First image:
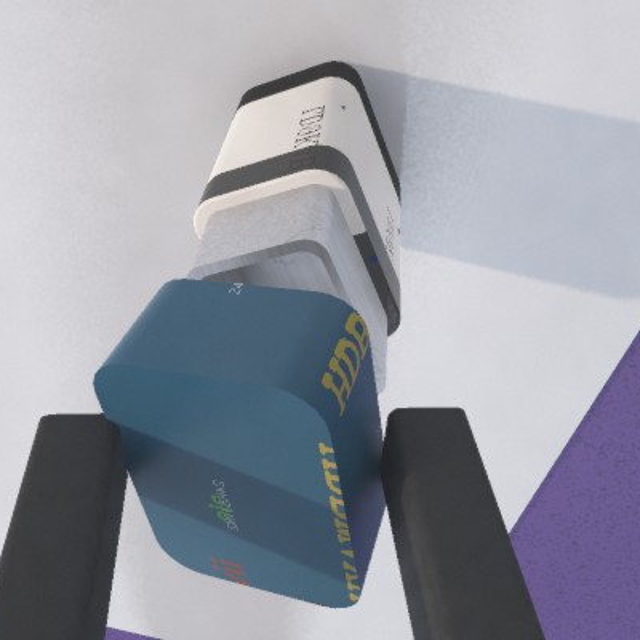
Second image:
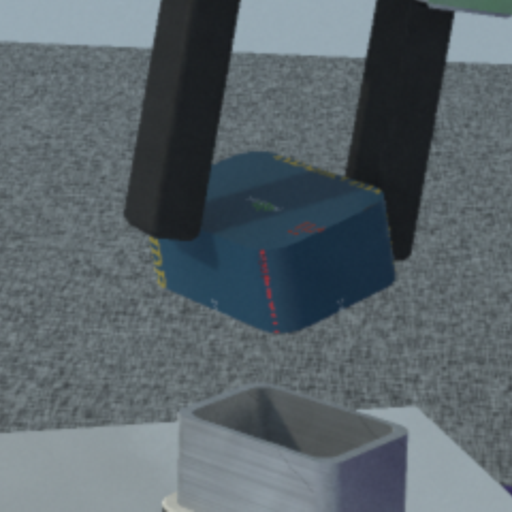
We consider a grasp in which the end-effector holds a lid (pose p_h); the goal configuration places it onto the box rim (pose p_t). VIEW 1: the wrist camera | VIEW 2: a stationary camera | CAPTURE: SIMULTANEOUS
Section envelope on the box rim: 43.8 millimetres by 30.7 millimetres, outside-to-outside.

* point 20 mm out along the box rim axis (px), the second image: [294, 332]
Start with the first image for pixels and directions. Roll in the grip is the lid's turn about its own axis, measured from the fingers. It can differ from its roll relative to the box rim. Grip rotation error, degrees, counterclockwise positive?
+12°
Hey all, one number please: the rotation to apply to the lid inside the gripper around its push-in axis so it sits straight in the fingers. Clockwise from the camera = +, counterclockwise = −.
12°
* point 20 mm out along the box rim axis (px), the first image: [276, 407]
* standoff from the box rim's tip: 0.0285 m
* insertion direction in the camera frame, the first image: [0.13, -0.55, 0.82]
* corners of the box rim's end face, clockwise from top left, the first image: [177, 271], [320, 234], [392, 393], [262, 417]
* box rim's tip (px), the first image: [288, 334]
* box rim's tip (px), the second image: [292, 421]
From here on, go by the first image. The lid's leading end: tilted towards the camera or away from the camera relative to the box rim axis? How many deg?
3° towards
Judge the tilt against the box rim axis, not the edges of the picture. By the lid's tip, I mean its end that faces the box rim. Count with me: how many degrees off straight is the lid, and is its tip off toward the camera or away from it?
3 degrees, toward the camera.
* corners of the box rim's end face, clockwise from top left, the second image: [169, 412], [257, 379], [416, 429], [330, 466]
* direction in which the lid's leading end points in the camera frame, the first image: [0.35, -0.55, 0.76]
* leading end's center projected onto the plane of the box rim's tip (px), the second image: [271, 402]
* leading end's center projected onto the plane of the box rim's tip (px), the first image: [295, 291]
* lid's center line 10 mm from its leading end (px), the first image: [254, 444]
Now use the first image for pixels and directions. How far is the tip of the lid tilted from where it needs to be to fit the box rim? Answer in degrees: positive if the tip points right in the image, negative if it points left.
+13°
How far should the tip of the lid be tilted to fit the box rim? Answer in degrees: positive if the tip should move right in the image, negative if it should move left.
-13°
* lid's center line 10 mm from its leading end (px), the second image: [267, 237]
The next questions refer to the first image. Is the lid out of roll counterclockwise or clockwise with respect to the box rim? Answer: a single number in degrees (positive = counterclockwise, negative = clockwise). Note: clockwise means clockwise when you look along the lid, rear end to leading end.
-13
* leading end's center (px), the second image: [274, 279]
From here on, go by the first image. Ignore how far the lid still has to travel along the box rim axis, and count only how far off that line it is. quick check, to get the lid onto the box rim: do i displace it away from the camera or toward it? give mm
away from the camera, 11.7 mm
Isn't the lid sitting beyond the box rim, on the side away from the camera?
No
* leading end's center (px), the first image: [276, 398]
